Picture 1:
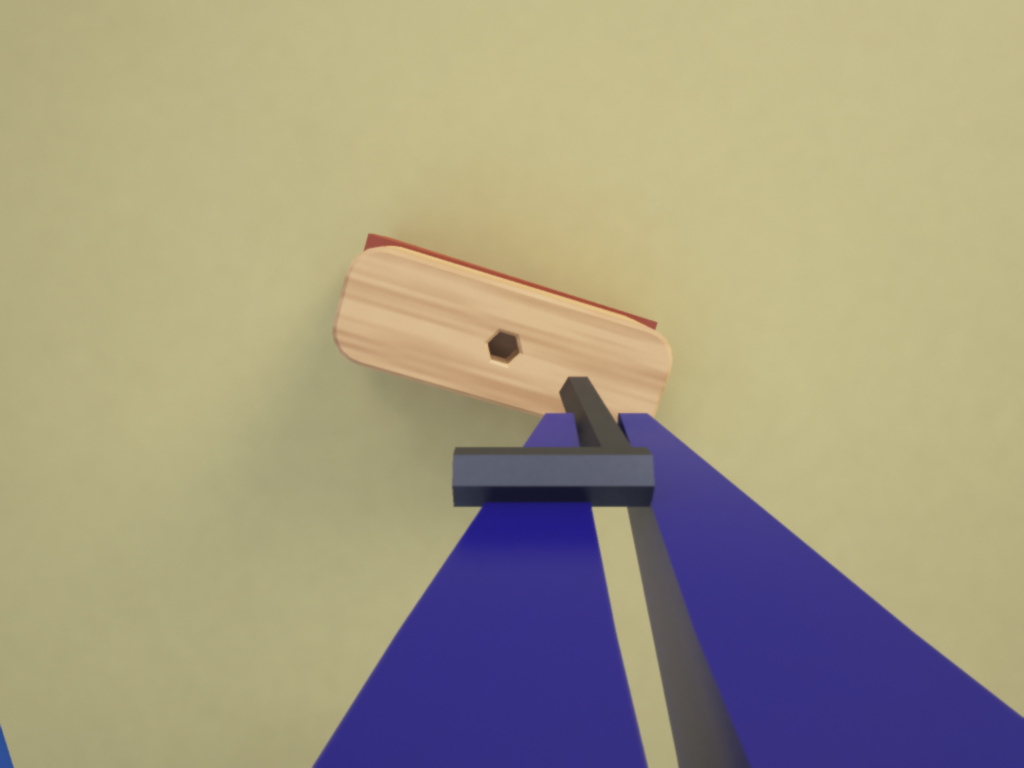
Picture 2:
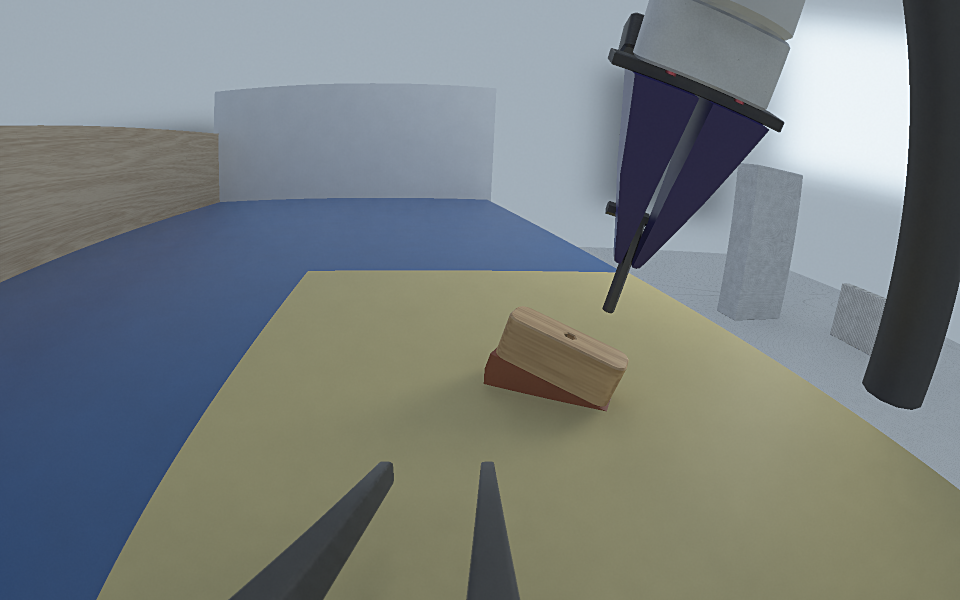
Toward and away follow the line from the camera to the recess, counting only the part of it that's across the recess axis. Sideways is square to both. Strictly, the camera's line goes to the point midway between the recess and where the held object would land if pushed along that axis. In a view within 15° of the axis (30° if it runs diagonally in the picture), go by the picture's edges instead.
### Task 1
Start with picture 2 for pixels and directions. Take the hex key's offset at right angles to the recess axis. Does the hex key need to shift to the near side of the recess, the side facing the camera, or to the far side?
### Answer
far
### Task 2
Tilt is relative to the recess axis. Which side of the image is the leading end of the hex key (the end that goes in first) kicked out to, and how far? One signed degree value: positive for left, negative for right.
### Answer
-4°
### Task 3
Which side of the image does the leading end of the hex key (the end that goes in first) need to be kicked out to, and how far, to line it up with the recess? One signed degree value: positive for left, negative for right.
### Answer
4°
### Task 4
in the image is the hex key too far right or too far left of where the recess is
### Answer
too far right
